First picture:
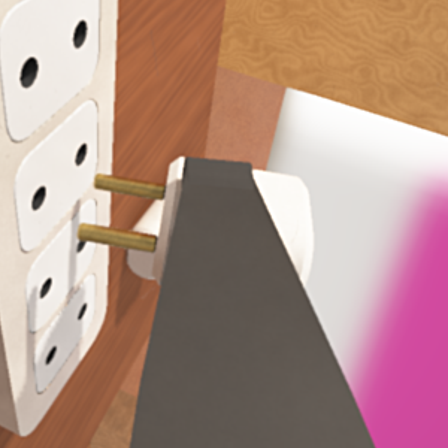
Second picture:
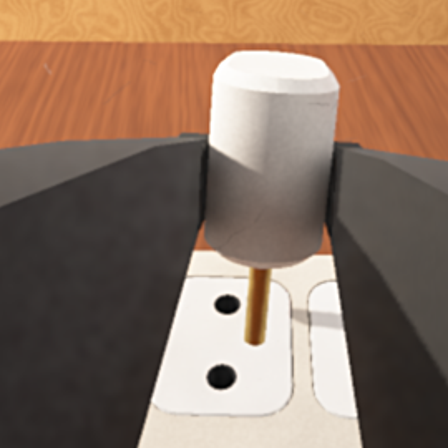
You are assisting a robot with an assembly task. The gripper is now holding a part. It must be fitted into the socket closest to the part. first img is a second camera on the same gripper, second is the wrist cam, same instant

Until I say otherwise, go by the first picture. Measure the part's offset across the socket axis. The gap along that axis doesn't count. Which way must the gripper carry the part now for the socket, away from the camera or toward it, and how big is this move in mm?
Toward the camera, 4.7 mm.
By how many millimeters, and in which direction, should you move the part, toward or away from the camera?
4.7 mm toward the camera
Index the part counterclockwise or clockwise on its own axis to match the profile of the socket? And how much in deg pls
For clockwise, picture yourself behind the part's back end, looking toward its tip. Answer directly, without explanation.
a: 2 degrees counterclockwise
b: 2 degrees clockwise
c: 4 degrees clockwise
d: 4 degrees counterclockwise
a
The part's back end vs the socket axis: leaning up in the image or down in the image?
Up
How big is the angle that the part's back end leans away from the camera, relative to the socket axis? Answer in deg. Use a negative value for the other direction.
14
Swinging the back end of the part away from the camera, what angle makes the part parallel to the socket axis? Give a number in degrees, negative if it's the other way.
-14
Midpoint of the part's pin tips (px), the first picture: [86, 204]
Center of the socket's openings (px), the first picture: [61, 175]
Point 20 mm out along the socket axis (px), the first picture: [134, 204]
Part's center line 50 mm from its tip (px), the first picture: [285, 238]
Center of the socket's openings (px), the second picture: [224, 338]
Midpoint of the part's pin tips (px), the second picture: [255, 316]
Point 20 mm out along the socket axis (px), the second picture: [226, 270]
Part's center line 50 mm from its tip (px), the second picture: [276, 81]
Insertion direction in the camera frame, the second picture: [-0.07, 0.85, 0.52]
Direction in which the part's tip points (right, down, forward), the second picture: [-0.09, 0.97, 0.22]
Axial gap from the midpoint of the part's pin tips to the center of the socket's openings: 0.0071 m
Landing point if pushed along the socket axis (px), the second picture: [254, 338]
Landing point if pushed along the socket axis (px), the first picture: [62, 194]
